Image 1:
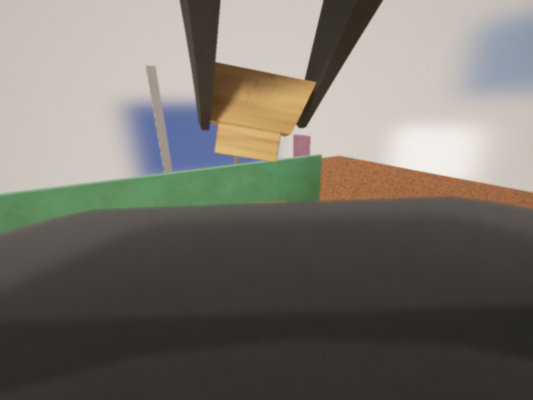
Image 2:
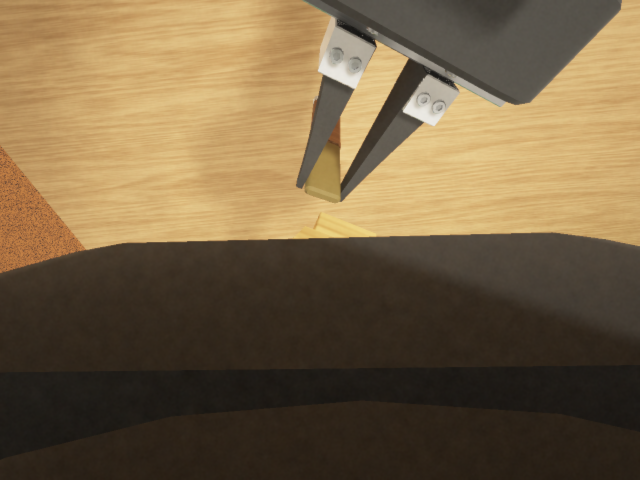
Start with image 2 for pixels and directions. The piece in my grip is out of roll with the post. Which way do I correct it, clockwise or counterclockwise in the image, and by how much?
Clockwise, by 5°.

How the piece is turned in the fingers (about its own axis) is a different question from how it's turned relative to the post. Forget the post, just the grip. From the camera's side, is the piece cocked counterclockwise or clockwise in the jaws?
clockwise

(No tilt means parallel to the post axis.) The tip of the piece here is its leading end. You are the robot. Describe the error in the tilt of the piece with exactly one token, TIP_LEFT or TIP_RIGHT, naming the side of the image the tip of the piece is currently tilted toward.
TIP_RIGHT

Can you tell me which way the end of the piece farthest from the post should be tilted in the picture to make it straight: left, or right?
Right

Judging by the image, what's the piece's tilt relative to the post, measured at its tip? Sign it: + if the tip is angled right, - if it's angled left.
10°

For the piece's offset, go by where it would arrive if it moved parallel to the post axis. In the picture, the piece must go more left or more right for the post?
More left

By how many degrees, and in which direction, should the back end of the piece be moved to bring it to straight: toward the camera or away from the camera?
5°, away from the camera

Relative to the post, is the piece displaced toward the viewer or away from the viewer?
Away from the viewer

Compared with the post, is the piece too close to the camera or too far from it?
Too far
